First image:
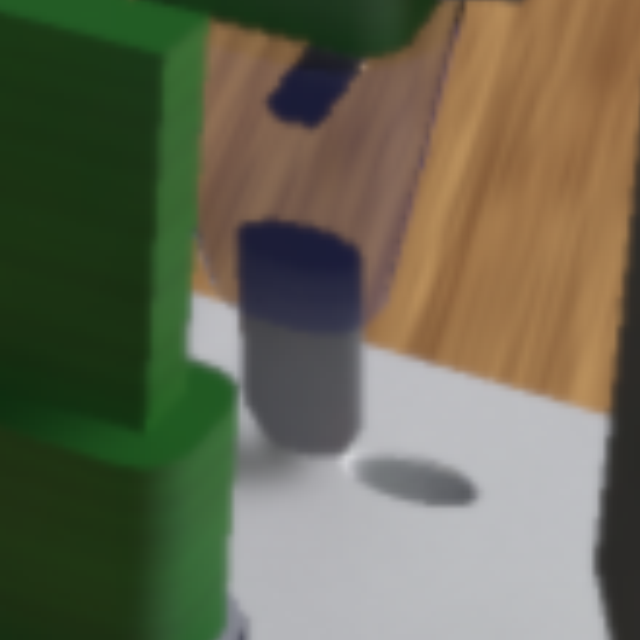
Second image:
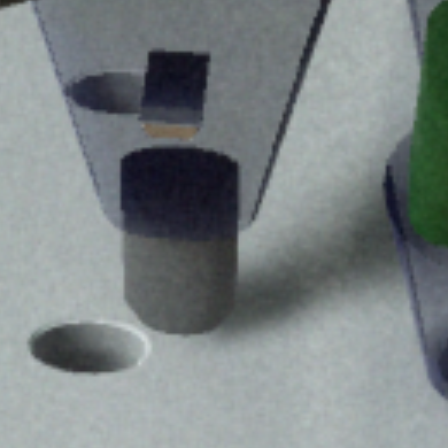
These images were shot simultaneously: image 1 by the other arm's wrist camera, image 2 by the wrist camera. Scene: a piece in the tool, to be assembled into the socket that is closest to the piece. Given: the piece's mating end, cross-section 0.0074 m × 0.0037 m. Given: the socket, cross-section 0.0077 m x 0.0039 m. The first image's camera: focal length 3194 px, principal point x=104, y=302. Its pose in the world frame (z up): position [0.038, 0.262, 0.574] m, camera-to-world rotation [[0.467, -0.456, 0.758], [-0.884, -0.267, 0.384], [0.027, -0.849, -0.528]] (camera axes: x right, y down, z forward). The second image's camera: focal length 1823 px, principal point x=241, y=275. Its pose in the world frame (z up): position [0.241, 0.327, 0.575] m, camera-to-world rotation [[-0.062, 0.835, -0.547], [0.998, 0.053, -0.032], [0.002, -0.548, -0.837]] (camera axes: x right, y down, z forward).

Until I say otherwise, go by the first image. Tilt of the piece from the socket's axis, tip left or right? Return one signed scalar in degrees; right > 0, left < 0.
+4
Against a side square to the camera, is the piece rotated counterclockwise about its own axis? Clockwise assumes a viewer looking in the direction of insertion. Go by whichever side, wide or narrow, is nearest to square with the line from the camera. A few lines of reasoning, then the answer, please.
Across its tip, its midline runs from x=262, y=424 to x=346, y=450
Square to the camera, that would run from x=258, y=438 to x=350, y=435
So it's rolled about 27° clockwise
Final answer: No
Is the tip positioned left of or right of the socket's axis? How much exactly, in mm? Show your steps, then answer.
Tip at x=304, y=437, socket at x=409, y=477
Gap along the axis ≈ 1.5 mm
Pushed straight in, it lands at x=302, y=459
Its miss has a component of 108.2 px left
Scale that way ≈ 17.62 px/mm
Offset = 108.2 / 17.62 = 6.1 mm
Final answer: 6.1 mm left
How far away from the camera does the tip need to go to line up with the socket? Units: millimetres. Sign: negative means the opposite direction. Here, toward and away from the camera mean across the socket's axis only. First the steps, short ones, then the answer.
The first image: tip at x=304, y=437, socket at x=409, y=477
The second image: tip at x=180, y=320, socket at x=89, y=345
Let g be the gap along the axis, d the offset away from the first image's camera, and s the offset to the right in the first image
s ≈ -6.1 mm
In the first image it looks 1.7 mm out along the axis: 0.82 g + 0.57 d + 0.01 s = 1.7
In the second image it looks 0.9 mm out along the axis: 0.52 g - 0.84 d - 0.13 s = 0.9
Solving: g = 1.6 mm, d = 0.8 mm
Final answer: -0.8
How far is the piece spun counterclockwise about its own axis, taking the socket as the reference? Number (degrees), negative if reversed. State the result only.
0
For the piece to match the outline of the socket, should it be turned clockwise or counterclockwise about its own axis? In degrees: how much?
0 degrees
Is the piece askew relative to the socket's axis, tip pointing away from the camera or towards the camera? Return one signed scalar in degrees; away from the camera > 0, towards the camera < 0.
+9
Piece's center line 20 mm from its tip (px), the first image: x=295, y=159
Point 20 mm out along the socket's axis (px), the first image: x=438, y=170
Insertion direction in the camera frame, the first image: [-0.03, 0.85, 0.53]
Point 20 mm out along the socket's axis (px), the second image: x=66, y=167
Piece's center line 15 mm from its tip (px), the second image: x=180, y=156
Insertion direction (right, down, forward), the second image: [0.00, 0.55, 0.84]
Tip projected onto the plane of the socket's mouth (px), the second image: x=180, y=332
